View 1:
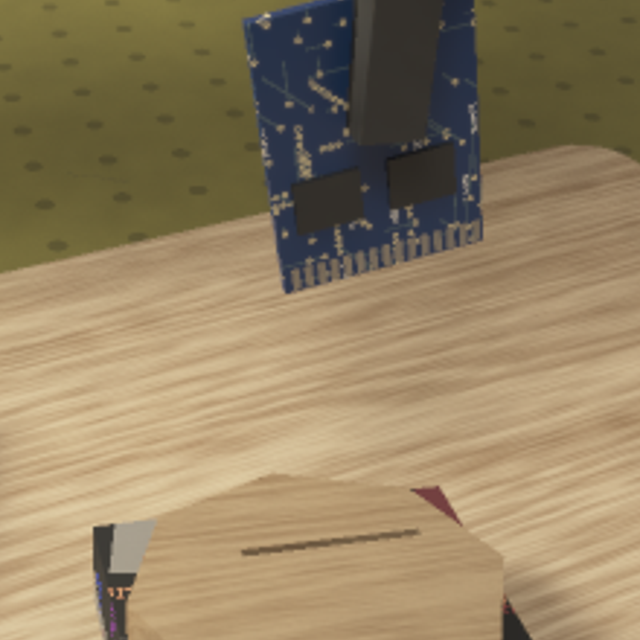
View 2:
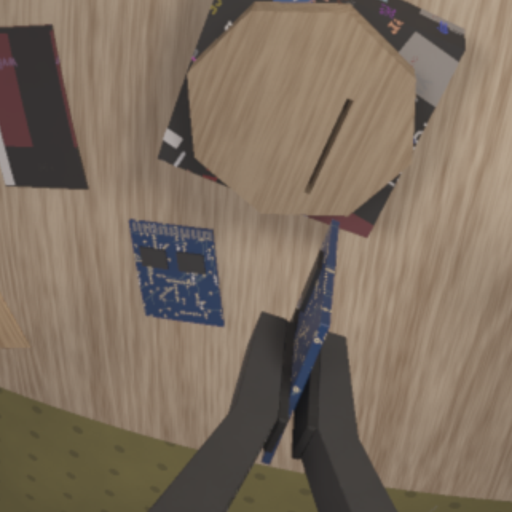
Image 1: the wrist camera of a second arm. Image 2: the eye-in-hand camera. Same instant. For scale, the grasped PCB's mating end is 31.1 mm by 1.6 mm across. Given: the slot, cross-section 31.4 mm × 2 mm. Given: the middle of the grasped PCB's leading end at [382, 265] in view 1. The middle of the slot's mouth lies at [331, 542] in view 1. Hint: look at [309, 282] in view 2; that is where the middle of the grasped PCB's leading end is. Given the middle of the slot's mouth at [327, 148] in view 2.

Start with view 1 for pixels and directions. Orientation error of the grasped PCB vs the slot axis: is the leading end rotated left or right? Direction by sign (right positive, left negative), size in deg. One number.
9
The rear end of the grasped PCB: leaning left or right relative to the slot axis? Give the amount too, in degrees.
Left, 9°
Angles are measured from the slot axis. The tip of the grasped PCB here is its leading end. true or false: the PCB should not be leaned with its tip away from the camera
true
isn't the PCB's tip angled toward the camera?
no
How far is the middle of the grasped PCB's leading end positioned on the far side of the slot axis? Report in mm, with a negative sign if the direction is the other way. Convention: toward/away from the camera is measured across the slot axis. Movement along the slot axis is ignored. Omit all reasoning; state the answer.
1.6
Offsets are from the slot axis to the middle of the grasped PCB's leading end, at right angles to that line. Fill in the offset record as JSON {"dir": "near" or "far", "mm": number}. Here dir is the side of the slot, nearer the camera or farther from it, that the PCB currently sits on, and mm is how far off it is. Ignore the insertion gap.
{"dir": "far", "mm": 1.6}
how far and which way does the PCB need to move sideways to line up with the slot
4.7 mm left
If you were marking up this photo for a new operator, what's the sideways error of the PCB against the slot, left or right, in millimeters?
Right, 4.7 mm
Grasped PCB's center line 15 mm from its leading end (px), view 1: [374, 177]
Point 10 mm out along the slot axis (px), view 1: [335, 493]
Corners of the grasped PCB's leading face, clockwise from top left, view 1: [282, 290], [479, 236], [483, 241], [285, 295]
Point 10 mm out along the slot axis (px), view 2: [325, 166]
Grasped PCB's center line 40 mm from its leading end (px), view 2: [294, 391]
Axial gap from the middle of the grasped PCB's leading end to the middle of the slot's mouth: 50.9 mm
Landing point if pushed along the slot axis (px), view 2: [320, 162]
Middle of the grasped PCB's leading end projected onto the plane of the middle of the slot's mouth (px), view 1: [359, 539]
